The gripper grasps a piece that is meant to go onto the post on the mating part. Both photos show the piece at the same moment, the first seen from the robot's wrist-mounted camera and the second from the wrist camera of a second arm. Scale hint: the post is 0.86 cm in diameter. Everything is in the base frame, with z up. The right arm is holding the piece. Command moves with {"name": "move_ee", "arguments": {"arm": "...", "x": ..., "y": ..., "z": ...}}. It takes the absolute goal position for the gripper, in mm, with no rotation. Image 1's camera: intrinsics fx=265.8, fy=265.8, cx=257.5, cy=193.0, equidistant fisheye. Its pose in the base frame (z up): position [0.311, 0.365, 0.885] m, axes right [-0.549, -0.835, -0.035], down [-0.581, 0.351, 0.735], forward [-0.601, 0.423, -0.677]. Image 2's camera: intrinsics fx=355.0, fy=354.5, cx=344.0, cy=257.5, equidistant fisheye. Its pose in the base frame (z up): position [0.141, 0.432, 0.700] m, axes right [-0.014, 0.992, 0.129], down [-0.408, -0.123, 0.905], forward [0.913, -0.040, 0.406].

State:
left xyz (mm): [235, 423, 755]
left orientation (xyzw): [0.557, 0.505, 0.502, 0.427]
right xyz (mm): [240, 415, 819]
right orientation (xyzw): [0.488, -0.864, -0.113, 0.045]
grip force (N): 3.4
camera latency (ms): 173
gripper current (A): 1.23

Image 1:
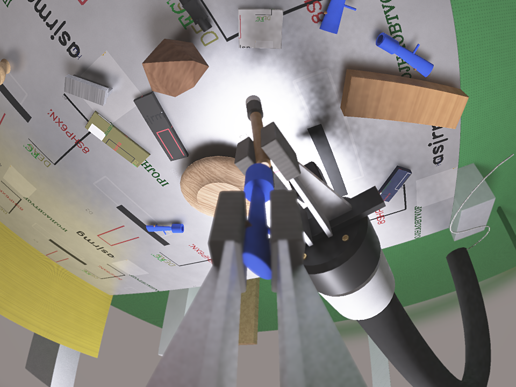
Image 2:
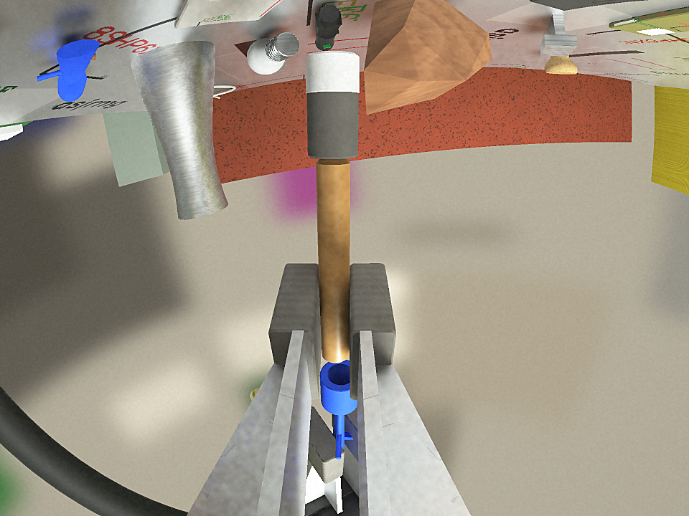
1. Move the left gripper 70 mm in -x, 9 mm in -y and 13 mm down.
{"name": "move_ee", "arguments": {"arm": "left", "x": 165, "y": 414, "z": 742}}
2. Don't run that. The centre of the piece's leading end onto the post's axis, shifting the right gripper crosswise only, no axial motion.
{"name": "move_ee", "arguments": {"arm": "right", "x": 235, "y": 414, "z": 819}}
